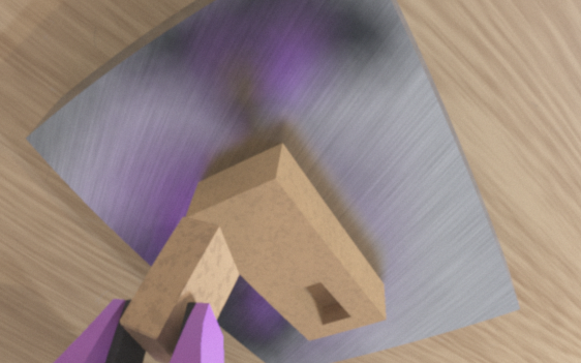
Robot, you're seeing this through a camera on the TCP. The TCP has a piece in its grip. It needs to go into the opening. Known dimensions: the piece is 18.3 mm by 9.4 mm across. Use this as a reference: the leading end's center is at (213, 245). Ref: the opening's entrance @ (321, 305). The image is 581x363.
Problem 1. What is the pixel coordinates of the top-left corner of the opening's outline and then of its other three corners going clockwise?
(289, 291), (320, 282), (351, 316), (322, 325)
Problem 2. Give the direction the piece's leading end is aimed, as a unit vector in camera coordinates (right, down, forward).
[0.28, -0.73, 0.62]
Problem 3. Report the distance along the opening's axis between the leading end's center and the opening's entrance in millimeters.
12.7 mm
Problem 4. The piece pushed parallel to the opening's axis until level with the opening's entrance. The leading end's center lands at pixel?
(223, 207)
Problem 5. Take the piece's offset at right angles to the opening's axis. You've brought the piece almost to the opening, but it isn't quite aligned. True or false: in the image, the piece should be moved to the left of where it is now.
False
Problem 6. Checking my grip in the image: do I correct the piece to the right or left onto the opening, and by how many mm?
Right, 29.8 mm
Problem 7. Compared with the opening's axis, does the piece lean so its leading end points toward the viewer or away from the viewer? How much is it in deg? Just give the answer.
12° toward
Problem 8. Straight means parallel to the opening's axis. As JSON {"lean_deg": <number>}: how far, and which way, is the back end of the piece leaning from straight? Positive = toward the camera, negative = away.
{"lean_deg": -12}
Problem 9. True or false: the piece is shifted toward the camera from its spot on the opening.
True
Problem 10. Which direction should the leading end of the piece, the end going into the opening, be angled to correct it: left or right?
left
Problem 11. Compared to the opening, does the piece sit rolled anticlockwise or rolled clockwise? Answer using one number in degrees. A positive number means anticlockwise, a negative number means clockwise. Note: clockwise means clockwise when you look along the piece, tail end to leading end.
-25
